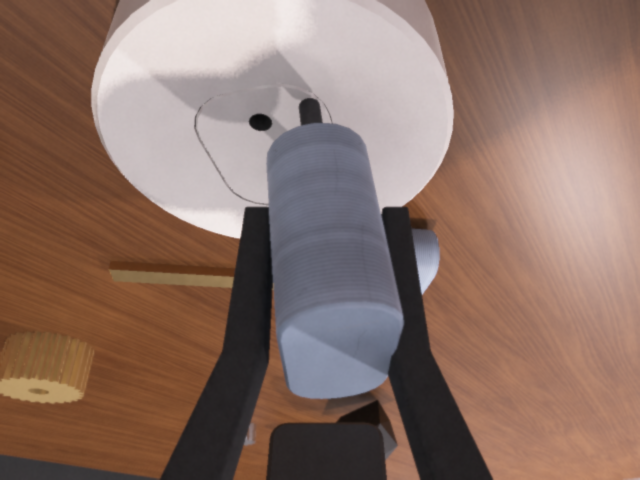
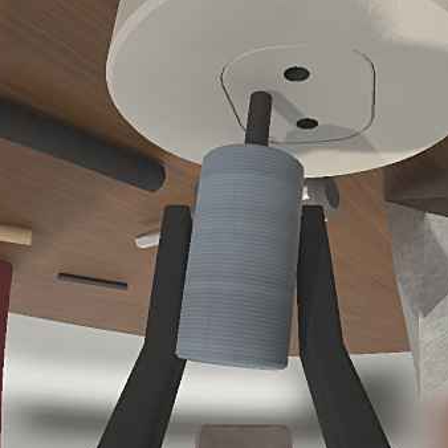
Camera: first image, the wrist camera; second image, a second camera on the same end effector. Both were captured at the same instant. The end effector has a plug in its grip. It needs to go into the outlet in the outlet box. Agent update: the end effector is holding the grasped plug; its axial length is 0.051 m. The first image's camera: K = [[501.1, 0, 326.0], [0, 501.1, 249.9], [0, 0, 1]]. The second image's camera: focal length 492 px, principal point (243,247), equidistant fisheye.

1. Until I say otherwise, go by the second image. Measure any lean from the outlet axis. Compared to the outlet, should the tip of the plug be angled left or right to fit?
Left.
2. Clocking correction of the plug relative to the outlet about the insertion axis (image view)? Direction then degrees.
CCW 13 deg
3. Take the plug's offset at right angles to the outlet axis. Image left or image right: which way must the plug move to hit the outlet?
Image right
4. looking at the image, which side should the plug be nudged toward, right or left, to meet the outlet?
right
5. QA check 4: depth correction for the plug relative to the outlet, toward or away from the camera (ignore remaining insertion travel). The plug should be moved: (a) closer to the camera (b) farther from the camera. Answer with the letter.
a
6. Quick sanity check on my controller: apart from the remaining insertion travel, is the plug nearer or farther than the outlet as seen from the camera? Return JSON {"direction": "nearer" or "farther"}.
{"direction": "farther"}
